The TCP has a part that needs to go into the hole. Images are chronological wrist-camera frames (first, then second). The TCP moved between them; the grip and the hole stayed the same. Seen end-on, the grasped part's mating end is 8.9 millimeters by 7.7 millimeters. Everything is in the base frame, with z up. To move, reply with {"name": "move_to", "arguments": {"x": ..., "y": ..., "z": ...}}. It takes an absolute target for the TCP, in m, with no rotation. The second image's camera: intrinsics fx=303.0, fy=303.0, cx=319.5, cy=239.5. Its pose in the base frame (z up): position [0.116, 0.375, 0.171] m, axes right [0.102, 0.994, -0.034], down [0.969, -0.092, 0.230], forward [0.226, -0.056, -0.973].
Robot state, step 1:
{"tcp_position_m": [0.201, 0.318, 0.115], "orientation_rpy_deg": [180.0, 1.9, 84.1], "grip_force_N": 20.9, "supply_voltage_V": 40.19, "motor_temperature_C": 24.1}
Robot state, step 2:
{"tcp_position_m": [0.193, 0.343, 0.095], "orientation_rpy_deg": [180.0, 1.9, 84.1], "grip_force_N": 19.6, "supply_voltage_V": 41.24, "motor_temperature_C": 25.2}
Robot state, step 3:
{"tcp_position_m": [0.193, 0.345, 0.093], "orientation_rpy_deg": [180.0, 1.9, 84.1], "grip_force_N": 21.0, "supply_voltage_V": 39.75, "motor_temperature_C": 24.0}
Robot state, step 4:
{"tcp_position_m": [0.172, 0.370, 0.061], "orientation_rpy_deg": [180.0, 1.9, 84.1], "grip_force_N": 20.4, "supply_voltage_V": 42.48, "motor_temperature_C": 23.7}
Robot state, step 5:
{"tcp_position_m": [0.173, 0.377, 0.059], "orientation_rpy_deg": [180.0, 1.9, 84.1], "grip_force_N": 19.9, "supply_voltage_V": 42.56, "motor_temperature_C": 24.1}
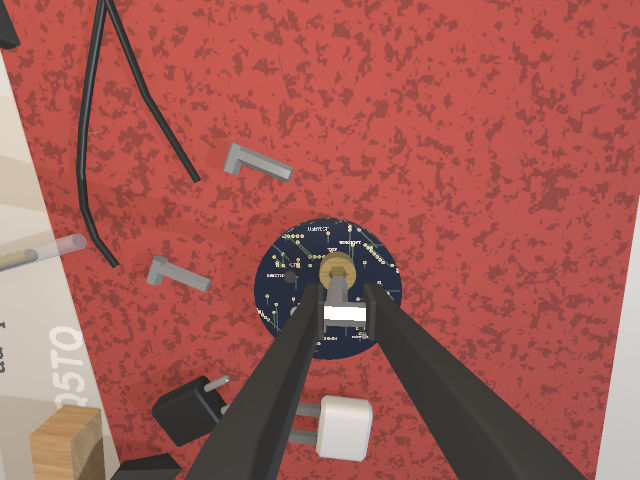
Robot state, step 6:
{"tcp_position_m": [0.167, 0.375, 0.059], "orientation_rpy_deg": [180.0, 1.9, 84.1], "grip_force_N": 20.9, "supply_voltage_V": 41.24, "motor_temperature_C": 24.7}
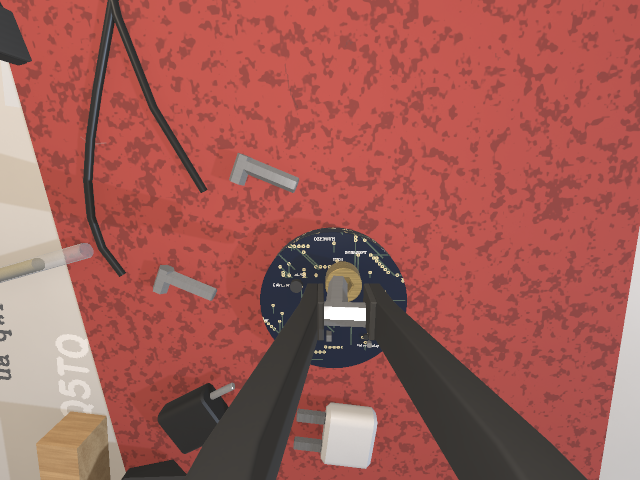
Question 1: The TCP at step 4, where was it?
[0.172, 0.370, 0.061]
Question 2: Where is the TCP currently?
[0.167, 0.375, 0.059]
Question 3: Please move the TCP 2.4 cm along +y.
{"name": "move_to", "arguments": {"x": 0.167, "y": 0.399, "z": 0.059}}
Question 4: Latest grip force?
20.9 N
